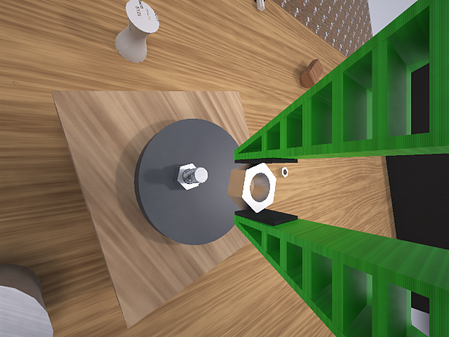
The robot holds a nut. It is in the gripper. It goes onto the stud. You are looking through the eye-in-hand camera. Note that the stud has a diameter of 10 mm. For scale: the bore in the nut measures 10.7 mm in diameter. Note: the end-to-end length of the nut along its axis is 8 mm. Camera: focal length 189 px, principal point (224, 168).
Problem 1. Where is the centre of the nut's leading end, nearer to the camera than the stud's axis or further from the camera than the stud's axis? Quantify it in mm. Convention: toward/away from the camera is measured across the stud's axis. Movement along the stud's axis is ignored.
Nearer, 8.4 mm
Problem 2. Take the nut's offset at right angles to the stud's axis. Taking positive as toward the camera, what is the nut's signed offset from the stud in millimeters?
+8.4 mm
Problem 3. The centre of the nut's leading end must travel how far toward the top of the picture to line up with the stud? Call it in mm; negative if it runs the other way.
6.8
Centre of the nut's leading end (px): (244, 185)
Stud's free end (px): (201, 174)
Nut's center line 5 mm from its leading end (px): (253, 186)
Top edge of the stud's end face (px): (200, 167)
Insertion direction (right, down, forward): [-0.61, 0.09, 0.79]
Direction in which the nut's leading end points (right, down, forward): [-0.60, 0.00, 0.80]
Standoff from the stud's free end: 46.0 mm
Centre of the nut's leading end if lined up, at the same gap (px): (257, 167)
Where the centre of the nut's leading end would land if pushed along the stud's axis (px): (189, 187)
